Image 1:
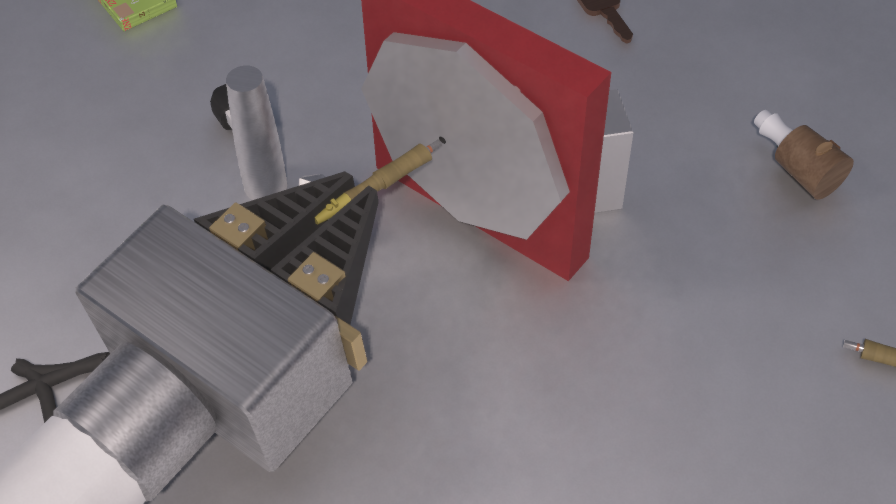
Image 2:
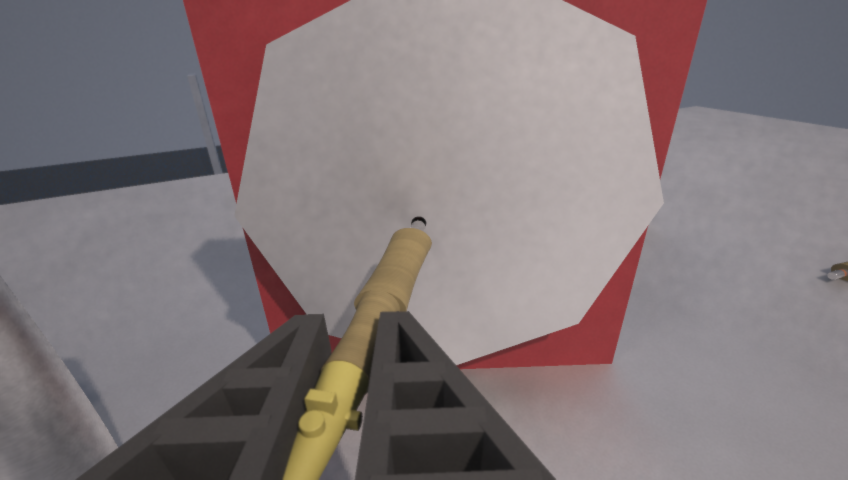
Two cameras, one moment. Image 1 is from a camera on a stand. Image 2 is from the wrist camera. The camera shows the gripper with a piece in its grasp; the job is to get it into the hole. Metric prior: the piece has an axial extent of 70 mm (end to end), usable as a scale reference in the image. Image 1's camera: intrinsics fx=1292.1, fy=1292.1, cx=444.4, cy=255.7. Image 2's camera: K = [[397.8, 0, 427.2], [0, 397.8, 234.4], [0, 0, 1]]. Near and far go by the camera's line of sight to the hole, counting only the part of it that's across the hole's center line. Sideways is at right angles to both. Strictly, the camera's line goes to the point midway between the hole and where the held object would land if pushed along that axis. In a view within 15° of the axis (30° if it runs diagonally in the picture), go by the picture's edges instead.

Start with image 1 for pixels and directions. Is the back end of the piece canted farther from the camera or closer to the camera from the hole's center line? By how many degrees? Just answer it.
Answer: 6° farther
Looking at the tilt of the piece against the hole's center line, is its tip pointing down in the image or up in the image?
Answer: Down
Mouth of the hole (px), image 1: (442, 140)
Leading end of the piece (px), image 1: (439, 142)
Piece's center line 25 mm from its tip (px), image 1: (396, 169)
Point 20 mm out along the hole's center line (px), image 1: (415, 166)
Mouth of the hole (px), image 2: (418, 223)
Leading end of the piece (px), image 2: (418, 226)
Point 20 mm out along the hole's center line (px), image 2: (419, 262)
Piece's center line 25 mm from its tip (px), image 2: (393, 278)
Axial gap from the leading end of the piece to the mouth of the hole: 2.0 mm
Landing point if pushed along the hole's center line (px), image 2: (418, 223)
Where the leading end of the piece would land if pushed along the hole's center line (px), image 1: (442, 140)
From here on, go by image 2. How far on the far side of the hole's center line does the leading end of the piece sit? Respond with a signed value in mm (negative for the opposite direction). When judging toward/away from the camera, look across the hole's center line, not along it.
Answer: 0.0
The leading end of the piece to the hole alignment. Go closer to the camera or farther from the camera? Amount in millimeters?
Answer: 0.0 mm
